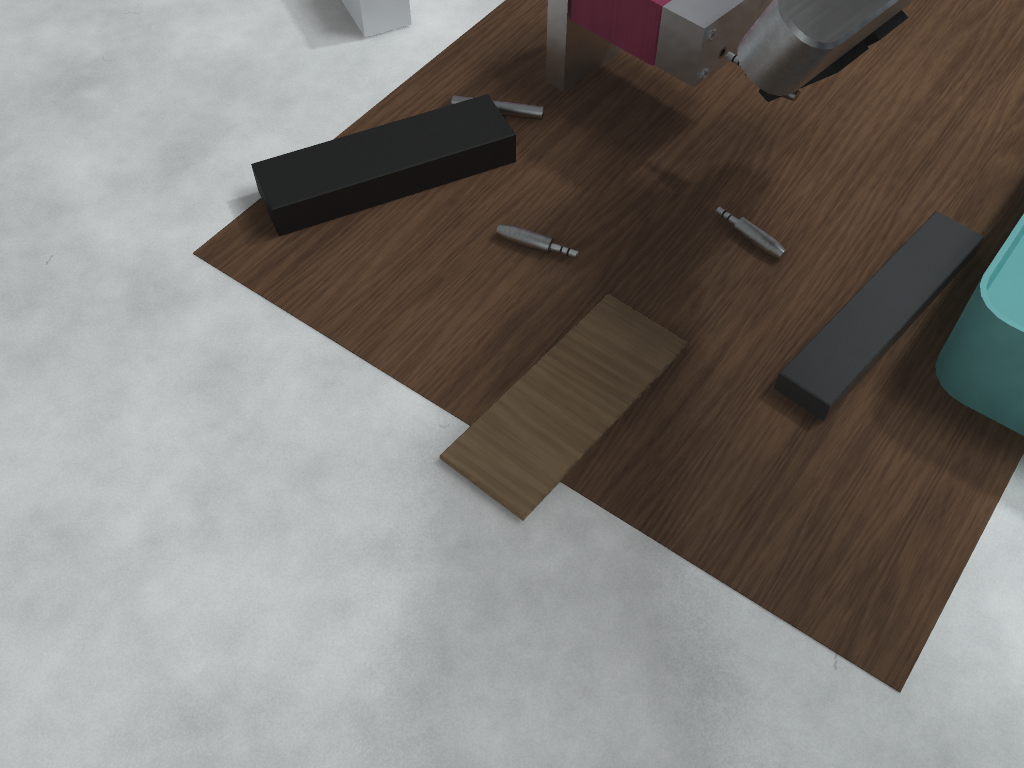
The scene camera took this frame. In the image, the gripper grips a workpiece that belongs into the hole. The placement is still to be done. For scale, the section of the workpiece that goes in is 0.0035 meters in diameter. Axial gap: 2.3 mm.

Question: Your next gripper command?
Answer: Tilt the workpiece's tail end 3° up in the image, pivoting on its tip. Then push it straight in.
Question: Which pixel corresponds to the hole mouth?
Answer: (722, 52)
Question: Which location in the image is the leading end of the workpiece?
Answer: (727, 54)
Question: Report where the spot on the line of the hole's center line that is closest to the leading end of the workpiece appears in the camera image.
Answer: (726, 54)
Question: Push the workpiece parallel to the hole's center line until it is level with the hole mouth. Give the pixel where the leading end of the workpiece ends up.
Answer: (723, 52)
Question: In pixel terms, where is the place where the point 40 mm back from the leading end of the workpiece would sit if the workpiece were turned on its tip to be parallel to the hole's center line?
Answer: (796, 91)
